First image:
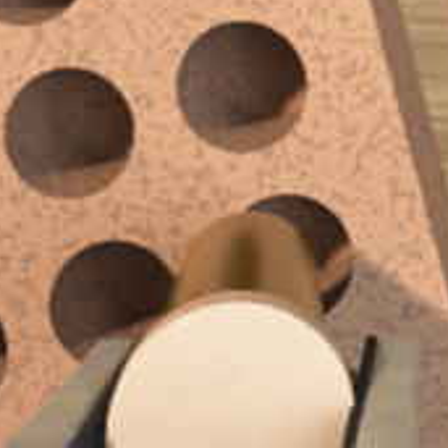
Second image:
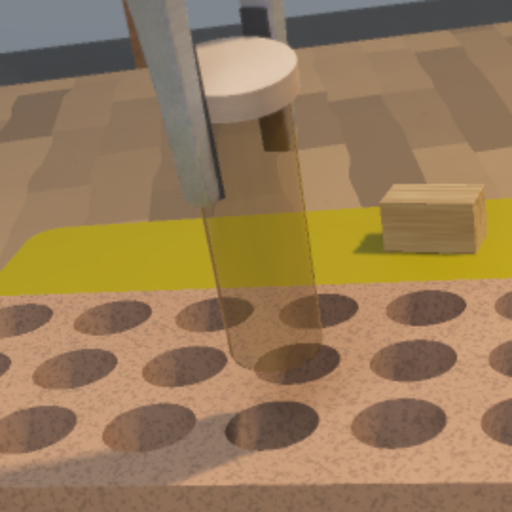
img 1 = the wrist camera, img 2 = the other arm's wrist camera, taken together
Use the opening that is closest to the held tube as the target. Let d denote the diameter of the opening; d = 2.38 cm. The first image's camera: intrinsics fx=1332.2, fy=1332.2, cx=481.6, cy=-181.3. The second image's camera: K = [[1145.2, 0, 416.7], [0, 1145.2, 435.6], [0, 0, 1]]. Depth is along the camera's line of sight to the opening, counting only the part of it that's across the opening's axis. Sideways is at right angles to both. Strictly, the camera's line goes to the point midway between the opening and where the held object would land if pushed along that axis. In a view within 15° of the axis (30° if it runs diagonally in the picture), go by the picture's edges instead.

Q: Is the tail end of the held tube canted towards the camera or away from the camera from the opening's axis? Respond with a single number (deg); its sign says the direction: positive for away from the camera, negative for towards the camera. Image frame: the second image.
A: -10

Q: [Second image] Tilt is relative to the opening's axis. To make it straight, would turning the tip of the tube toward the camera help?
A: Yes

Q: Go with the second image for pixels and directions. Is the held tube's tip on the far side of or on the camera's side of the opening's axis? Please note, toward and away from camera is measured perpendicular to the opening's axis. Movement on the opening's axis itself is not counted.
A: Far side

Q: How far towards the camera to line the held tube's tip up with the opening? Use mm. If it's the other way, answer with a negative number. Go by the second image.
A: 1.1
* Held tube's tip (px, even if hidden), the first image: (248, 281)
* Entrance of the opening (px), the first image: (287, 260)
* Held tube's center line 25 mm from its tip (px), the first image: (243, 320)
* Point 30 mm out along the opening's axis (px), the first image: (258, 320)
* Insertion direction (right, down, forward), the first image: [0.00, 0.01, 1.00]
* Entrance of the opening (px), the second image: (272, 424)
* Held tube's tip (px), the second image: (276, 346)
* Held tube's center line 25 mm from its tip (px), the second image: (262, 259)
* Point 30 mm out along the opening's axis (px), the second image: (252, 317)
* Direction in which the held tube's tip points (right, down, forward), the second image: [0.05, 0.74, 0.67]
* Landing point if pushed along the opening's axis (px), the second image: (289, 419)
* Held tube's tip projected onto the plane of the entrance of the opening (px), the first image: (269, 242)

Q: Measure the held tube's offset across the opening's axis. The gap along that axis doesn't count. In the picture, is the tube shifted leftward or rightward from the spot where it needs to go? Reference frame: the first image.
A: It's shifted leftward.

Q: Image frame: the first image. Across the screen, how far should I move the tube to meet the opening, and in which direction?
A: 4.4 mm to the right
